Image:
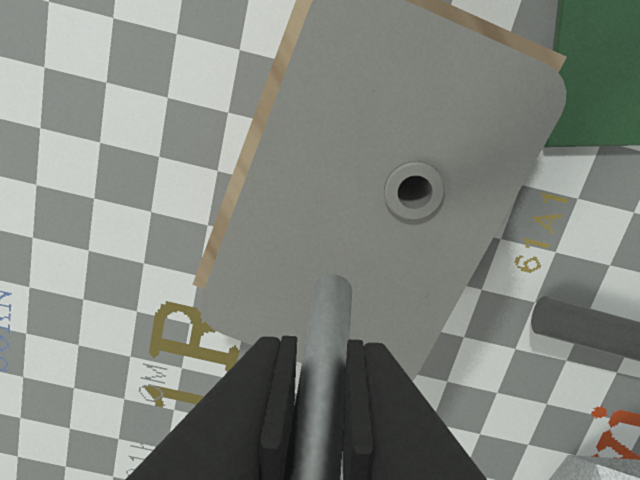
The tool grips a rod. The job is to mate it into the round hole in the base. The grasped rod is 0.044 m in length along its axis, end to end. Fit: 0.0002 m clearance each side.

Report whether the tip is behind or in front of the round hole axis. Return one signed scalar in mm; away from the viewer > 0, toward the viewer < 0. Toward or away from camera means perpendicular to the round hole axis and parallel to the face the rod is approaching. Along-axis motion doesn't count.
8.1
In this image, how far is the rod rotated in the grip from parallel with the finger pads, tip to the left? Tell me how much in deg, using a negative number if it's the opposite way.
-3
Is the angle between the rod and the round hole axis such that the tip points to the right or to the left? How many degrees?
5° right
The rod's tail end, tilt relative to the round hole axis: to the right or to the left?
Left
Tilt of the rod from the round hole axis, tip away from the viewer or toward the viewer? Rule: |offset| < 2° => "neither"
Toward
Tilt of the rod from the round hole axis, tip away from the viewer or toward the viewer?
Toward
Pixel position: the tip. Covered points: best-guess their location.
(333, 287)
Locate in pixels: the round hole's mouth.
(414, 192)
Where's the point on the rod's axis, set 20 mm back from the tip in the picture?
(324, 364)
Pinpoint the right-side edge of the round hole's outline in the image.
(432, 189)
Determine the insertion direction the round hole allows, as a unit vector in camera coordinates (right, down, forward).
[0.03, -0.35, 0.94]
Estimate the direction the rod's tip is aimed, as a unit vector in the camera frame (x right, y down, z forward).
[0.08, -0.49, 0.87]
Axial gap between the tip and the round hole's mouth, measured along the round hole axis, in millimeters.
20.9 mm
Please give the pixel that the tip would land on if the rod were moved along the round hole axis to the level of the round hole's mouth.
(334, 244)
